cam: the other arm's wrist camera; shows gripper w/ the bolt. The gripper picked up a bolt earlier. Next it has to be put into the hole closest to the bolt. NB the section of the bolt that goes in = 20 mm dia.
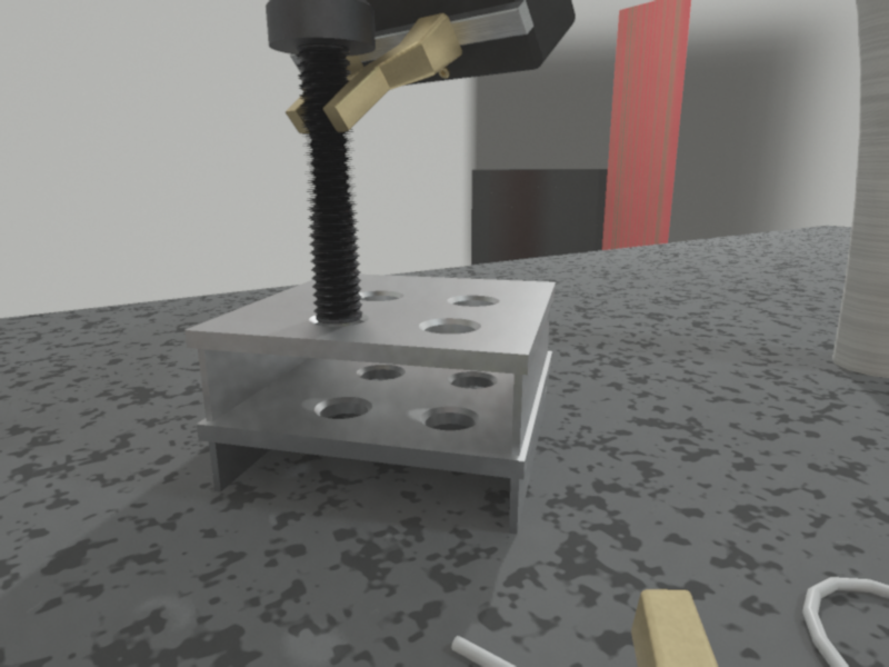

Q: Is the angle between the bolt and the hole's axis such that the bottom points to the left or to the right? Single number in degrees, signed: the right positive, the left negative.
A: 0
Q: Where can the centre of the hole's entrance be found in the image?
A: [339, 318]
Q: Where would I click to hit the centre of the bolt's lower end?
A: [338, 318]
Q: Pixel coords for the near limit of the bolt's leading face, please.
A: [339, 324]
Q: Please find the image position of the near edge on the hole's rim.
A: [339, 325]
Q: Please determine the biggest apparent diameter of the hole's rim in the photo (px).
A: 51
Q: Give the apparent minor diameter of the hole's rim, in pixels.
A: 12
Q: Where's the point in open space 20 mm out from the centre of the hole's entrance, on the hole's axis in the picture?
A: [336, 270]
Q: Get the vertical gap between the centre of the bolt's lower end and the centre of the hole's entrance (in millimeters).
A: 0.2
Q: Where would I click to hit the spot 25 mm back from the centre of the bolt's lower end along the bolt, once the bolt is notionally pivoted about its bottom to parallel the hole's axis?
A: [335, 257]
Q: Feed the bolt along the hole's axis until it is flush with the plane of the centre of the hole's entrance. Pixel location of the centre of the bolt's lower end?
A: [338, 318]
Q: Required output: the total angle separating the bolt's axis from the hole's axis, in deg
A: 1
